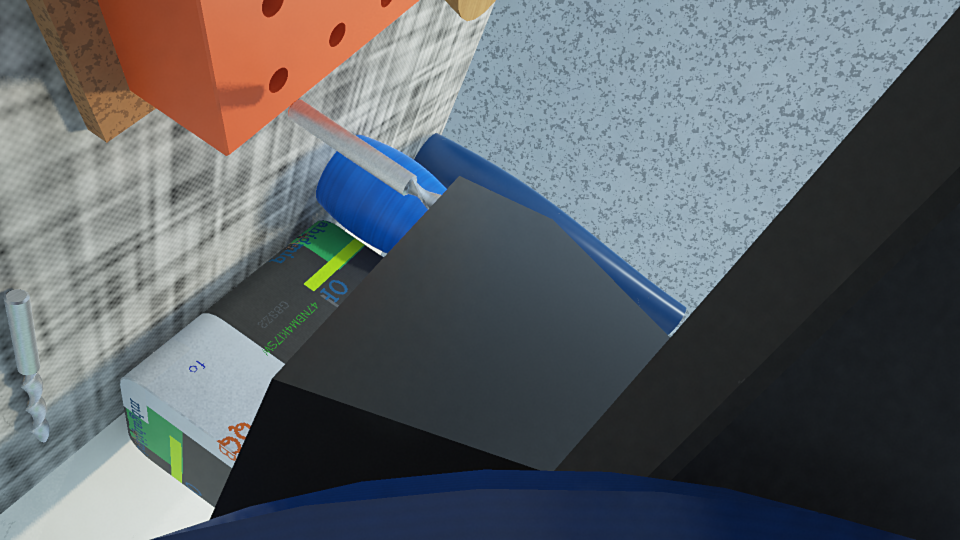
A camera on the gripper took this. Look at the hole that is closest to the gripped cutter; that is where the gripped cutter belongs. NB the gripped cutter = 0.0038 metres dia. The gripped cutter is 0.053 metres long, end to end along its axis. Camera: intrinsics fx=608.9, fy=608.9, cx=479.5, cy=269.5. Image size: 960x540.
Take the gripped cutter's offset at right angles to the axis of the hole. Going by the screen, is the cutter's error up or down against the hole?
The error is down on the screen.
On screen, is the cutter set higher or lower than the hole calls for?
lower
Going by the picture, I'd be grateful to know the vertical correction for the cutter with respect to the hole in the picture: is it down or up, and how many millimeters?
Up, 2.5 mm
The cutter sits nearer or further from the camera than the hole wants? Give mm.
Further, 0.6 mm.
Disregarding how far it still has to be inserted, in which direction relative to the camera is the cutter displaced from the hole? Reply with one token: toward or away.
away
